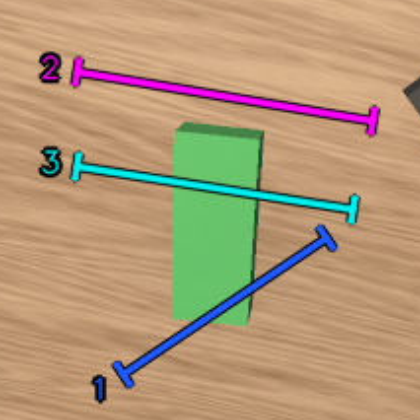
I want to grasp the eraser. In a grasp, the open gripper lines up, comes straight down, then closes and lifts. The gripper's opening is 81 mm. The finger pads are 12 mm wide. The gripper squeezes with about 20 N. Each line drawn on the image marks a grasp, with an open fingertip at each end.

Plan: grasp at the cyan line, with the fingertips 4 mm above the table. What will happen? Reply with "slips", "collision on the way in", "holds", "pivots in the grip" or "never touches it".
holds
